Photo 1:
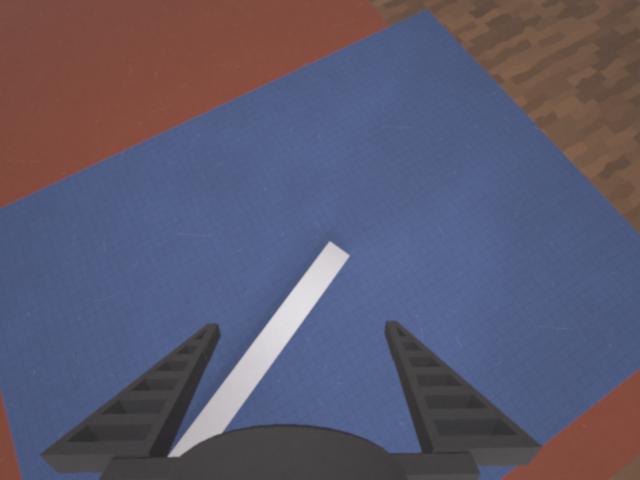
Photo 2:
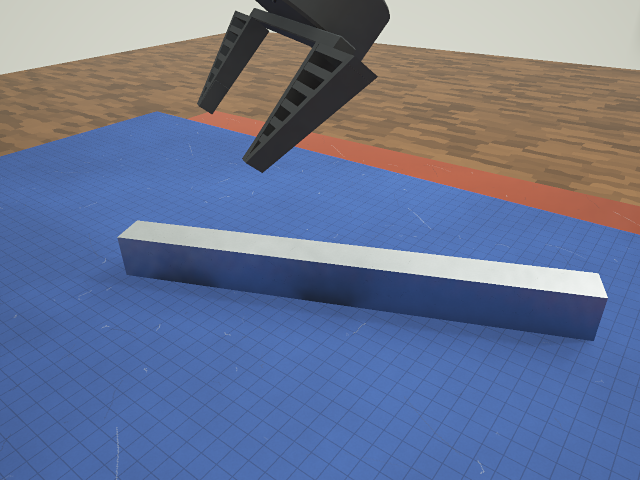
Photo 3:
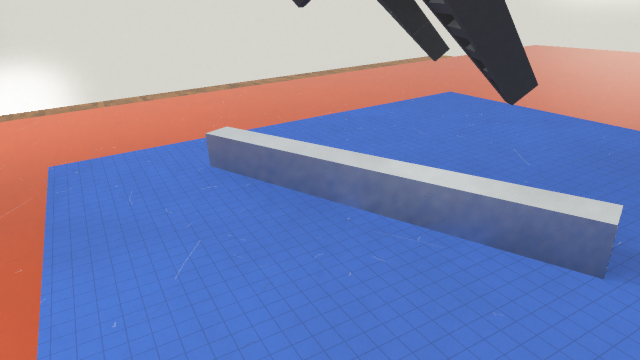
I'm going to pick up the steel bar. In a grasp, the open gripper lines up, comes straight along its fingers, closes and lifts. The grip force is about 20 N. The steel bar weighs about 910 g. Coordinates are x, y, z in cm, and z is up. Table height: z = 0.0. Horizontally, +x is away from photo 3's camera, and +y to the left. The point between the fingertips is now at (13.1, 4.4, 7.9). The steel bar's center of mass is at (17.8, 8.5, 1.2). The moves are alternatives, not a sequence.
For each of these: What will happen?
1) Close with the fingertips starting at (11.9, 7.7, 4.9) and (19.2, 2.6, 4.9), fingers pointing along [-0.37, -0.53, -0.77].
The fingers miss it, and close on air.
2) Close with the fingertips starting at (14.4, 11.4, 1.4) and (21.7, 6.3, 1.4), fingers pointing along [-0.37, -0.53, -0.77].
It's held firmly, and lifts cleanly.
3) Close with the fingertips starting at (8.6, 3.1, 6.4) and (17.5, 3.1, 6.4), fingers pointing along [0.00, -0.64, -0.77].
The fingers miss it, and close on air.
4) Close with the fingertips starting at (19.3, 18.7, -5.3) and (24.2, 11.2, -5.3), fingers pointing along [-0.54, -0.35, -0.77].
A finger hits the table on the way in.
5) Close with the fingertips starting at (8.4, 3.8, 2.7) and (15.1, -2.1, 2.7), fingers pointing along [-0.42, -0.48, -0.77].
It slips out as the fingers close.
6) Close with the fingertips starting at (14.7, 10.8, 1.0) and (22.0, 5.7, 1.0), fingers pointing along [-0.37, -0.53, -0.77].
It's held firmly, and lifts cleanly.
